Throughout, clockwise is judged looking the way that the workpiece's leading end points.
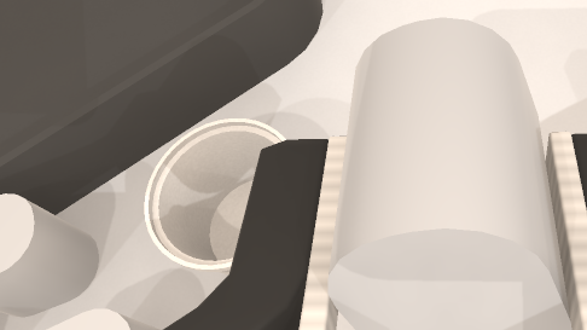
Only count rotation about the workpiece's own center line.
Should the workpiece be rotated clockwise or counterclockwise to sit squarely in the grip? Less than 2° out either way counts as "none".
Clockwise
